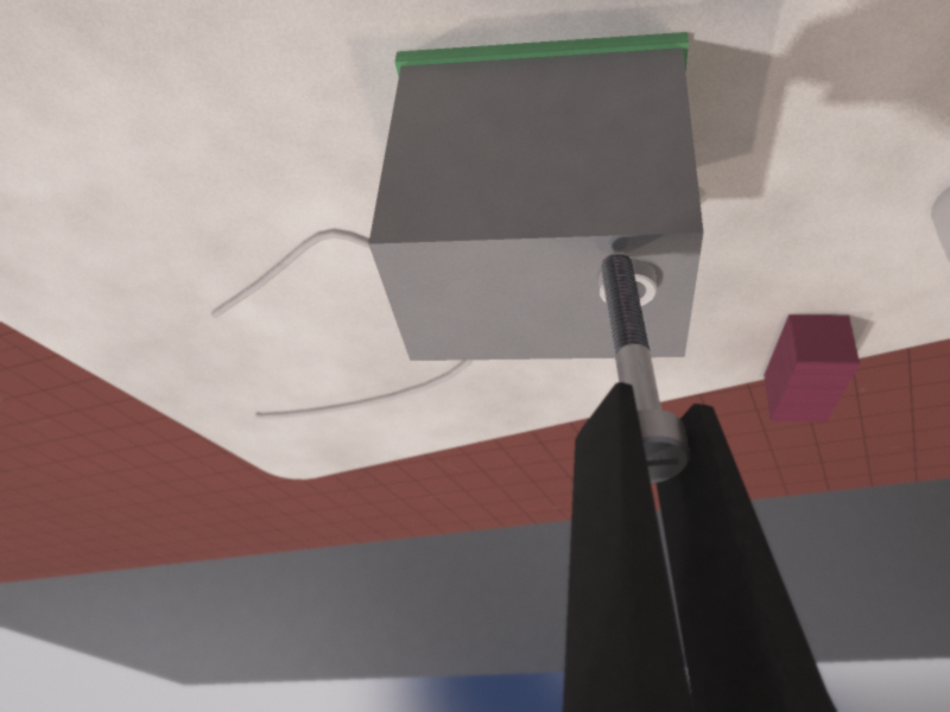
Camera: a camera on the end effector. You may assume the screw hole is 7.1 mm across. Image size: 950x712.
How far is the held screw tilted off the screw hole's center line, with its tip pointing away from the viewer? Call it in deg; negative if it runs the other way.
10
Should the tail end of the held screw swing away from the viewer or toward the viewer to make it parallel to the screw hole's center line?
Away
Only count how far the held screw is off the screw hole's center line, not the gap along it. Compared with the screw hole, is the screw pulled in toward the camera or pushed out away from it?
Pulled in
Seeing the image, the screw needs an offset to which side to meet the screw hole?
The right
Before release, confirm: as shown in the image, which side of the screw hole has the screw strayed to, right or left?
Left
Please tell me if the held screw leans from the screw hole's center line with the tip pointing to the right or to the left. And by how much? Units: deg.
5° left
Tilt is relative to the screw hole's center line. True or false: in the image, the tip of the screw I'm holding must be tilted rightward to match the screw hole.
True
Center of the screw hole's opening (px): (628, 293)
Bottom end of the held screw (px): (616, 264)
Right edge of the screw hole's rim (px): (646, 292)
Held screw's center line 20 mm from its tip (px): (629, 340)
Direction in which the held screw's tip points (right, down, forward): [0.00, -0.72, 0.69]
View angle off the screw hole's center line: 52°
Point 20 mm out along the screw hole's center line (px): (632, 380)
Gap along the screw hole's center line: 1 mm
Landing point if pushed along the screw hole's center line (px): (616, 261)
